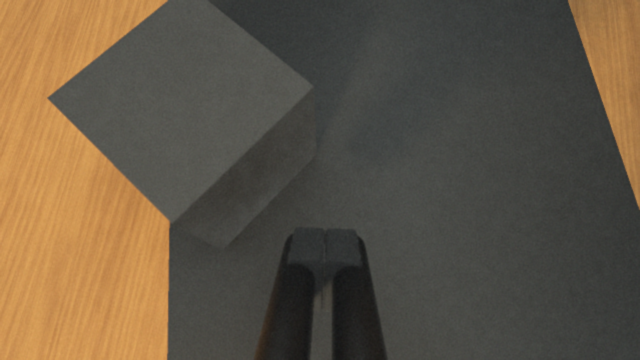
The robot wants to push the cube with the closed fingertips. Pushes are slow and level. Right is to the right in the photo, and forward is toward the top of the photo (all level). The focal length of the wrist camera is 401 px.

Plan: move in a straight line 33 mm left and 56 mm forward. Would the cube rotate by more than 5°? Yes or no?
Yes

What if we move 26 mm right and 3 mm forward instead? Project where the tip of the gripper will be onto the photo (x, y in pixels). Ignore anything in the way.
(402, 241)

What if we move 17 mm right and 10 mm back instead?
(376, 281)

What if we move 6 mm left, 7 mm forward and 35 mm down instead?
(310, 244)

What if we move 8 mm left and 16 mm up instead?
(299, 243)
